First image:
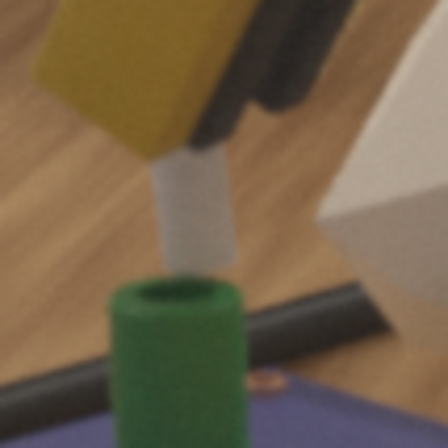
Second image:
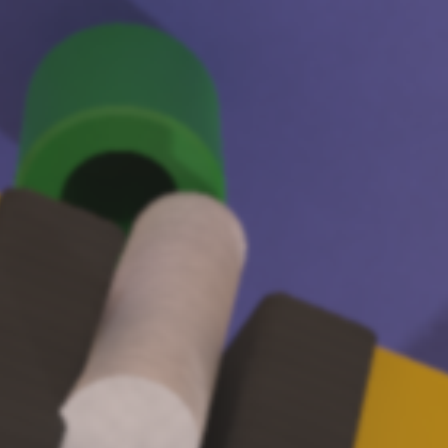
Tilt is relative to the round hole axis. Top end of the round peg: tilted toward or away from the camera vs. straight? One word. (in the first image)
toward
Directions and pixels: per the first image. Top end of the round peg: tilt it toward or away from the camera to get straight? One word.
away
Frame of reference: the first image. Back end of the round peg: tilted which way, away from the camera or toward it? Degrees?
Toward the camera, 5°
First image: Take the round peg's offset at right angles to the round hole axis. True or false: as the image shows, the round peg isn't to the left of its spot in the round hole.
True
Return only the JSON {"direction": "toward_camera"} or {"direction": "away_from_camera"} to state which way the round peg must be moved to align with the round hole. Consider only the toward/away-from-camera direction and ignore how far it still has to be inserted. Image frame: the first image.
{"direction": "toward_camera"}
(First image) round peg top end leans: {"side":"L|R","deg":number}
{"side":"L","deg":4}
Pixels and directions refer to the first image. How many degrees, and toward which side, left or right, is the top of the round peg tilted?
4 degrees, left
